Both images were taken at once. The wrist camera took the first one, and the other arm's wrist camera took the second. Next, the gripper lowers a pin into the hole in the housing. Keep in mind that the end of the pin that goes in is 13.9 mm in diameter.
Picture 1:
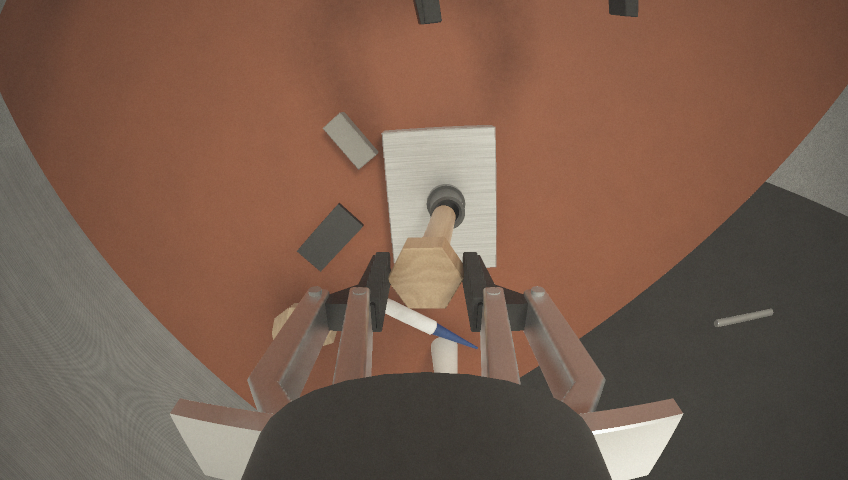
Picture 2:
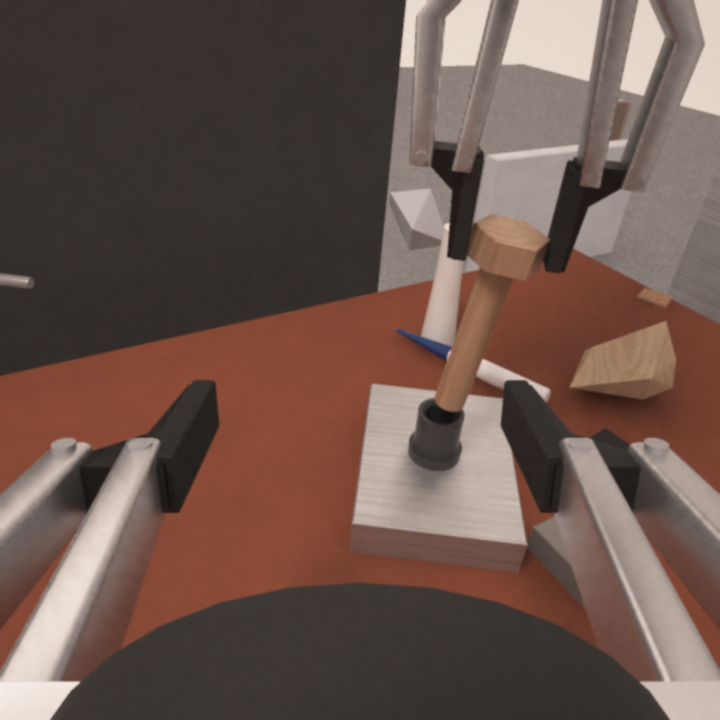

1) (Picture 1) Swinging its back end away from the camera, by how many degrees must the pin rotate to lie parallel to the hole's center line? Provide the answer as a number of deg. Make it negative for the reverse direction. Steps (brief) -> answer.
If it were straight, the pin would be seen about 18° from end-on
It's seen about 17° from end-on
Its back end leans 18 - 17 = 1° towards the camera, so its tip points away from the camera
=> +1

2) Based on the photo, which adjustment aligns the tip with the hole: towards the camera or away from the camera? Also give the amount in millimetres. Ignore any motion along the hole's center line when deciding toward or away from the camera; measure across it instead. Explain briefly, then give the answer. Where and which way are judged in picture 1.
Picture 1: tip at (443, 216), hole at (447, 213)
Picture 2: tip at (449, 401), hole at (441, 412)
Let g be the gap along the axis, d the offset away from picture 1's camera, and s the offset to the right in picture 1
s ≈ -2.6 mm
In picture 1 it looks 1.6 mm out along the axis: 0.3 g + 0.95 d + 0.02 s = 1.6
In picture 2 it looks 5.5 mm out along the axis: 0.79 g + 0.6 d - 0.14 s = 5.5
Solving: g = 6.8 mm, d = -0.4 mm
=> 0.4 mm away

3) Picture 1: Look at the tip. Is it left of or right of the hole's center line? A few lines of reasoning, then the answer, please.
Tip at (443, 216), hole at (447, 213)
Gap along the axis ≈ 6.9 mm
Pushed straight in, it lands at (443, 213)
Its miss has a component of 4.2 px left
Scale that way ≈ 1.64 px/mm
Offset = 4.2 / 1.64 = 2.6 mm
=> left

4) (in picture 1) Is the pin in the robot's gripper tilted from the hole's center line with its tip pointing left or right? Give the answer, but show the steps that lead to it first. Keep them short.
Tip at (443, 216)
50 mm back along its center line: (434, 247)
If it were straight, that would be at (448, 249)
The difference has a component of 13.4 px left
At about 2.12 px/mm, that's 13.4 / 2.12 = 6.3 mm
Its back end leans asin(6.3 / 50) = 7° that way, so its tip points right
=> right
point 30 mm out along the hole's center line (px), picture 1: (450, 229)
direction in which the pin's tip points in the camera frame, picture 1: [0.13, -0.34, 0.93]
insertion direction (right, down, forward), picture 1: [0.00, -0.36, 0.93]
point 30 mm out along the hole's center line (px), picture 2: (451, 358)
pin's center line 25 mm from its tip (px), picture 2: (465, 357)
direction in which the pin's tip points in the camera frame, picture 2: [-0.20, 0.79, 0.58]
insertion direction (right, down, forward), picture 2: [-0.07, 0.82, 0.56]
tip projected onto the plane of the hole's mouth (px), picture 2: (446, 413)
